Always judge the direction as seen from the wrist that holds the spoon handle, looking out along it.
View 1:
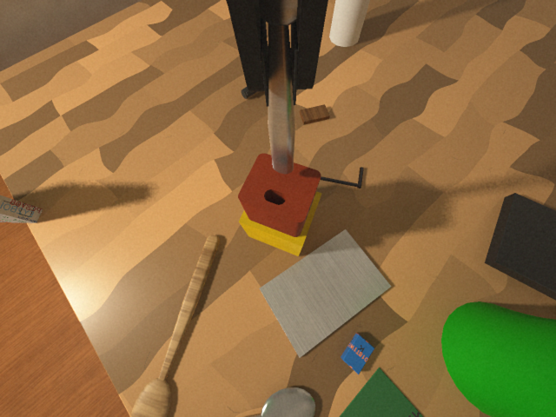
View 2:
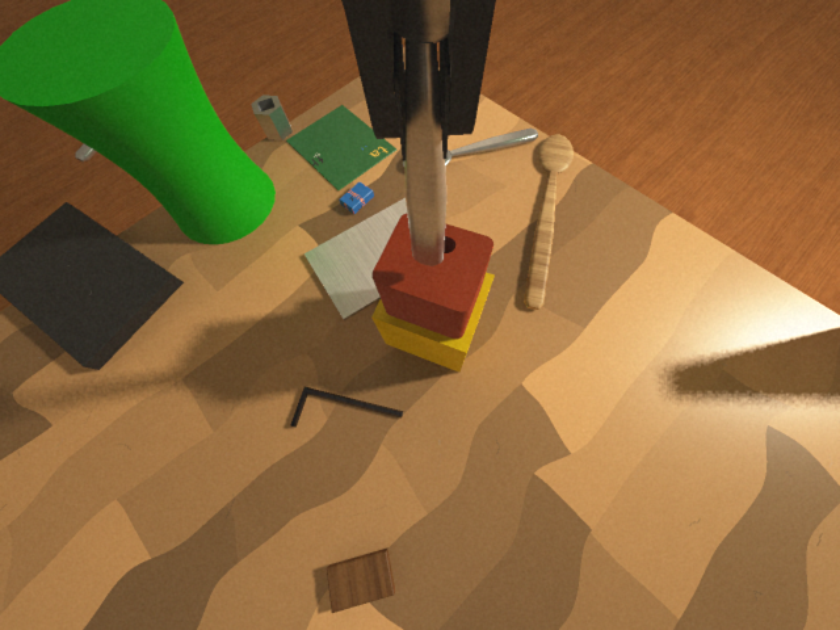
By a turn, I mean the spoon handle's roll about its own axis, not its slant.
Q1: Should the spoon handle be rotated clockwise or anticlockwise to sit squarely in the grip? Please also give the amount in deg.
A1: 17.6° anticlockwise
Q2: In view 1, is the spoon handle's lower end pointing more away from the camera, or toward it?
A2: away
